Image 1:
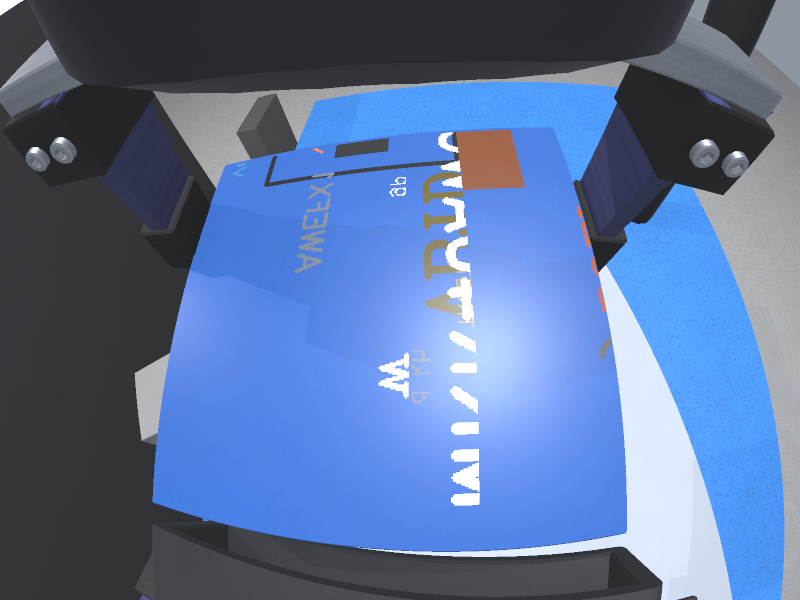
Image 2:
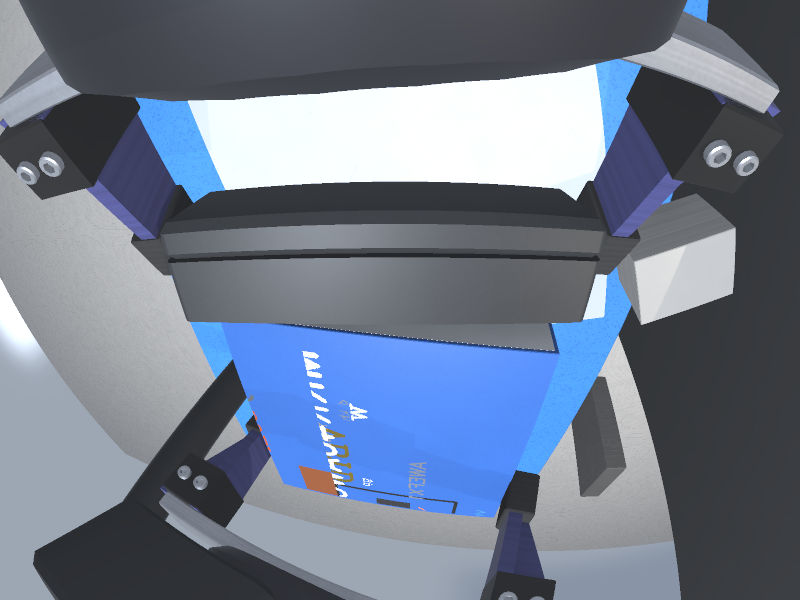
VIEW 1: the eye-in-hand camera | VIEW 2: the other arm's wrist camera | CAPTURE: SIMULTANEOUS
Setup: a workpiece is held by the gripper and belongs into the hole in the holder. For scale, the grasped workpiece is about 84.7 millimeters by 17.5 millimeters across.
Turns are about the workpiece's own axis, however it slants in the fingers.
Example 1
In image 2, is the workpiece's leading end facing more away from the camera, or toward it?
toward
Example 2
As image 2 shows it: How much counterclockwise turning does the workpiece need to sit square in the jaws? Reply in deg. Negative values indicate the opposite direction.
-10
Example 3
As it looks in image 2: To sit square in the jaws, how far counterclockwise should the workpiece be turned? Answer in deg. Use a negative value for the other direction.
-10
